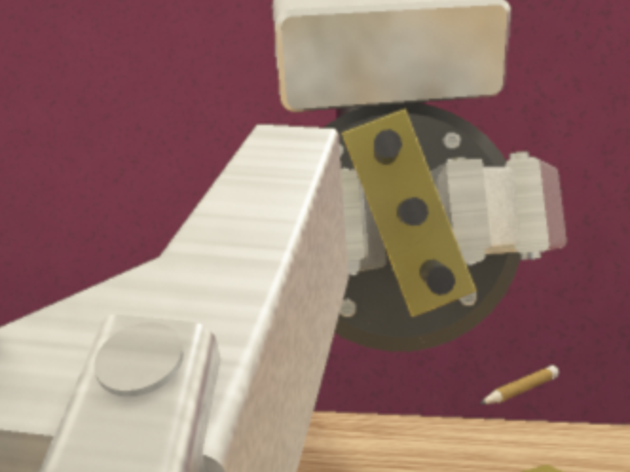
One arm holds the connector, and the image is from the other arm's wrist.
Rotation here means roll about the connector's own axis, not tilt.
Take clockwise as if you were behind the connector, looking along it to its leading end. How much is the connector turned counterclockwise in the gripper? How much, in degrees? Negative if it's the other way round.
-16
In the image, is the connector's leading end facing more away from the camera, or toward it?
toward
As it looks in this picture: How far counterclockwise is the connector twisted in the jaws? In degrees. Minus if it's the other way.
+16
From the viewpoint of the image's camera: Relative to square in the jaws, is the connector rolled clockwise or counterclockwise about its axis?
counterclockwise
